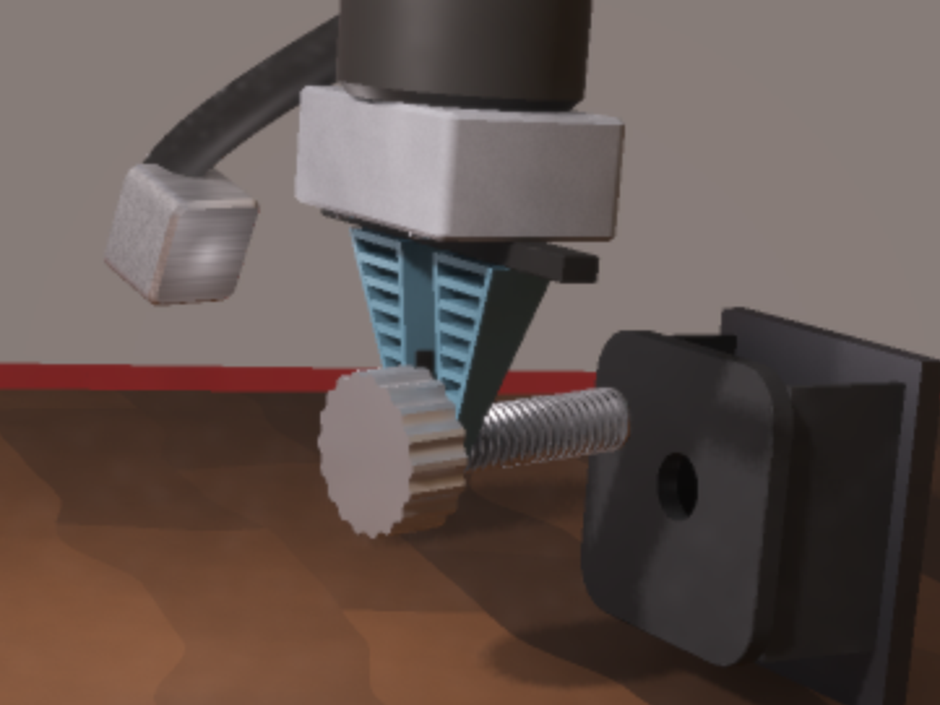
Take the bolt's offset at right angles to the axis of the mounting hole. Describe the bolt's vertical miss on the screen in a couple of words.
Too far up
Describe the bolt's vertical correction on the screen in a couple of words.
Move it down
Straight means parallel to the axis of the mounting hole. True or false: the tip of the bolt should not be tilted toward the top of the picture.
True
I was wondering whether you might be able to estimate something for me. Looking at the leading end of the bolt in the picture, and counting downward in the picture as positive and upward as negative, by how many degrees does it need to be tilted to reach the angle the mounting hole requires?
+5°
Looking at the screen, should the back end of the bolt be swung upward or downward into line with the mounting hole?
upward
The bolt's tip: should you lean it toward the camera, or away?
toward
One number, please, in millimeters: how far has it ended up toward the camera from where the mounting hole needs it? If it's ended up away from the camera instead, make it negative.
-6.8 mm
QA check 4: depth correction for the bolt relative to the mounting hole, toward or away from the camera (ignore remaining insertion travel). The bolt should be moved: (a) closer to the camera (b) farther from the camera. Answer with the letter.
a
